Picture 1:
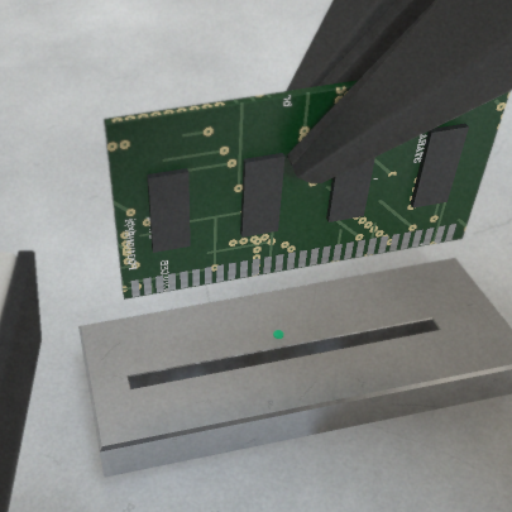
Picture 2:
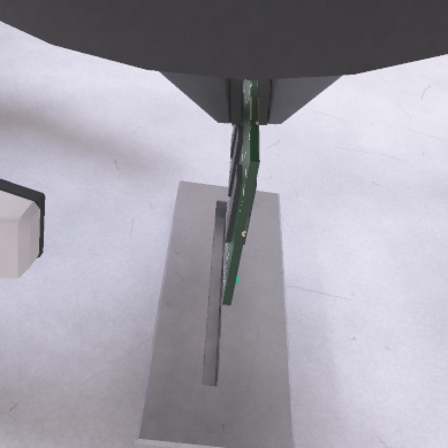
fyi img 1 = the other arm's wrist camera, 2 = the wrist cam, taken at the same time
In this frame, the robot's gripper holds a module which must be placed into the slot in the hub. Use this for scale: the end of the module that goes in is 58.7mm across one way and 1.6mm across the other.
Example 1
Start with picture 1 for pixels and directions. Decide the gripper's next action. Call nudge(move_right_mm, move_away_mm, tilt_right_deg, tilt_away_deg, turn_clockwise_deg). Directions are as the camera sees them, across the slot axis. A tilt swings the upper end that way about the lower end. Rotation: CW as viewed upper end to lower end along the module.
nudge(0.1, -0.3, 0, 0, 0)
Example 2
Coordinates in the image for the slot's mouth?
x=286, y=352
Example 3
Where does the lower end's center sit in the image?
x=295, y=266
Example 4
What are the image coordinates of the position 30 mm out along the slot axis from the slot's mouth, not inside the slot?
x=301, y=229
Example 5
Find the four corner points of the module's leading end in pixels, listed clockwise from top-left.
x=128, y=292, x=452, y=234, x=457, y=240, x=129, y=299
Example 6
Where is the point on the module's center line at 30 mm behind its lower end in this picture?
x=314, y=106
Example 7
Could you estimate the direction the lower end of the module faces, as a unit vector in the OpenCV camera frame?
[0.06, 0.74, 0.67]
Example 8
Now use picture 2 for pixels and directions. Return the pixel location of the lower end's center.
x=231, y=206
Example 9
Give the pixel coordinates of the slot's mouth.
x=217, y=277
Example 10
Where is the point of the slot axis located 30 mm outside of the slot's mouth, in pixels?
x=235, y=176
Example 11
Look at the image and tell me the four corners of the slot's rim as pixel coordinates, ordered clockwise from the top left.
x=216, y=200, x=227, y=201, x=217, y=385, x=202, y=384
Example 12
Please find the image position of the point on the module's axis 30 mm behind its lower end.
x=252, y=89
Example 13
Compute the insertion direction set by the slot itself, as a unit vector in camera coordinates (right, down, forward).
[-0.15, 0.86, 0.49]
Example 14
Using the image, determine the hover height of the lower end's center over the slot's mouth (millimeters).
22 mm
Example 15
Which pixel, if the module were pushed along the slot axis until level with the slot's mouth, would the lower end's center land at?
x=218, y=277
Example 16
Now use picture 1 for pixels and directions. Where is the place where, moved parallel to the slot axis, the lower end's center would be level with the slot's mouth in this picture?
x=285, y=351
